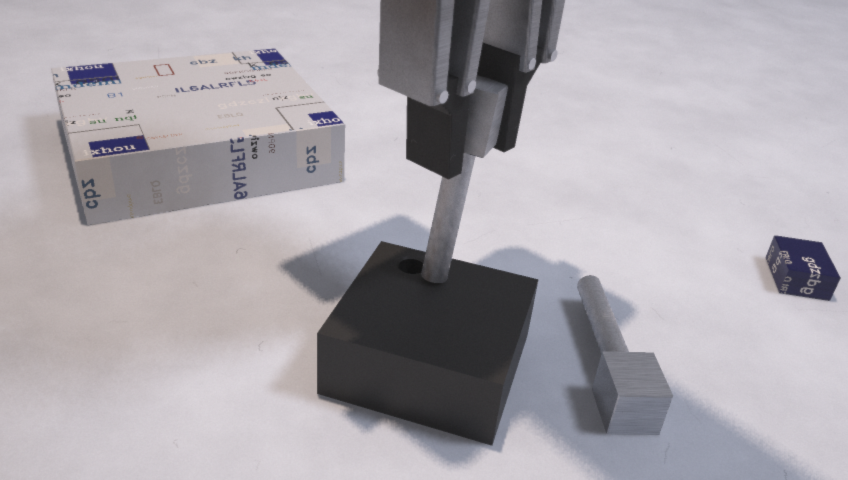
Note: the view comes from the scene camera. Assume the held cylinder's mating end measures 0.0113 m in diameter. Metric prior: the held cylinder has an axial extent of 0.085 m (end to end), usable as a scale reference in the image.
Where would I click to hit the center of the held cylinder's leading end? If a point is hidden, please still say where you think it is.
(434, 276)
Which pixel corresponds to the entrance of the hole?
(411, 264)
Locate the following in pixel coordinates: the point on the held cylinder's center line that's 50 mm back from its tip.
(458, 167)
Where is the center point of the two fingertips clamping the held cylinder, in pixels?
(461, 152)
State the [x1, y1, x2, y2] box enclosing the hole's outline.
[398, 257, 425, 272]
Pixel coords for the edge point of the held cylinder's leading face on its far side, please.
(434, 270)
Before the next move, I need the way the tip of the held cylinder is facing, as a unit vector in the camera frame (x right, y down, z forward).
[-0.19, 0.89, 0.41]
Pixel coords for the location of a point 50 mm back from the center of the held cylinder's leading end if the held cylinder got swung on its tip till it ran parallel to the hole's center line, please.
(444, 173)
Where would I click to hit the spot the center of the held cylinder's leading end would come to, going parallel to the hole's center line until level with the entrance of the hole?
(433, 278)
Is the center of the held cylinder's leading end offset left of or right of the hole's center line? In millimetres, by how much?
right, 10 mm
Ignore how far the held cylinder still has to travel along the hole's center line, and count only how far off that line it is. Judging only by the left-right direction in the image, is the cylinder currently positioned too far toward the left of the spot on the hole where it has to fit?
No
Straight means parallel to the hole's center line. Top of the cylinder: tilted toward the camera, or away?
Away
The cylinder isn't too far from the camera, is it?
No, it isn't.
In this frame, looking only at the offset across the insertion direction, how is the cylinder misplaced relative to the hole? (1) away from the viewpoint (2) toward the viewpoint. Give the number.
2
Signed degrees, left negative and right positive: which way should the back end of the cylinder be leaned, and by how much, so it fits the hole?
-6°
